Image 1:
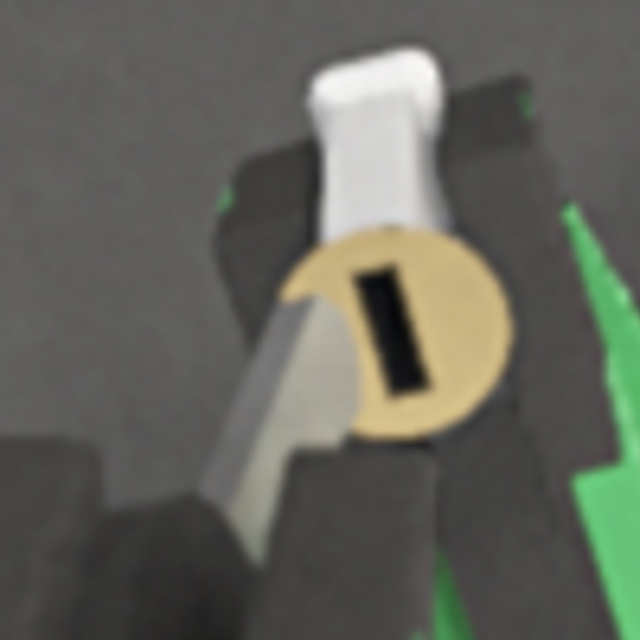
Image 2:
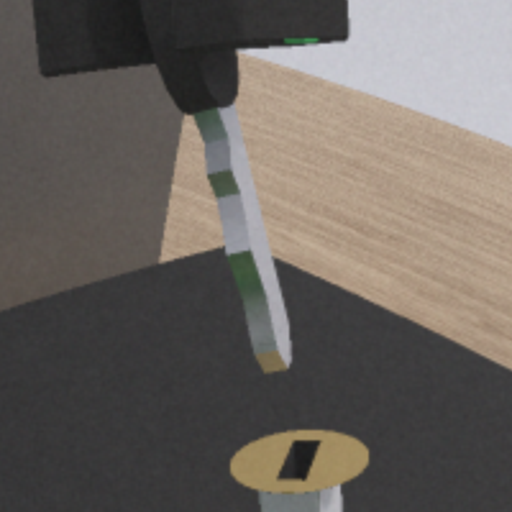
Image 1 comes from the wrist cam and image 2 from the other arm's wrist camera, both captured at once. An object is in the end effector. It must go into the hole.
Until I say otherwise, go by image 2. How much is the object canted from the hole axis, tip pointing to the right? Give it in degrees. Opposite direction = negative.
9
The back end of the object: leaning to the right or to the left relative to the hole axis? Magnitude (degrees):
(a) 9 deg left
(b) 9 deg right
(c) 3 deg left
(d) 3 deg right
a
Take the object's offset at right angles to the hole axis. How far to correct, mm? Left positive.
-1.4 mm
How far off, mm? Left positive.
1.4 mm
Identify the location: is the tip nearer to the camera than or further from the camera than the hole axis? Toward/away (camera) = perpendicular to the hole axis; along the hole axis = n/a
further
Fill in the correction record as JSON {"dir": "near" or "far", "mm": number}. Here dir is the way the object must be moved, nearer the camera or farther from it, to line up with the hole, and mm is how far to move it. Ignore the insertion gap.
{"dir": "near", "mm": 4.9}
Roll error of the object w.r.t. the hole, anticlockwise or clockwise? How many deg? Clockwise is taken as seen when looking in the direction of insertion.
anticlockwise, 4 deg
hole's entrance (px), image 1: (392, 332)
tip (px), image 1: (332, 338)
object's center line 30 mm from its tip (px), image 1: (226, 619)
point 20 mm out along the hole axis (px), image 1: (391, 479)
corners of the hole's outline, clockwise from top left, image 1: (348, 273), (397, 261), (434, 390), (387, 402)
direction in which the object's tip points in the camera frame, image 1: [0.13, -0.56, 0.82]
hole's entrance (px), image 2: (299, 460)
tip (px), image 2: (278, 366)
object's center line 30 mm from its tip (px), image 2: (208, 89)
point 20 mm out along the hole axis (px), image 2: (285, 276)
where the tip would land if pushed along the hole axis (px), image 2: (284, 441)
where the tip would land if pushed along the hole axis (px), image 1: (335, 279)
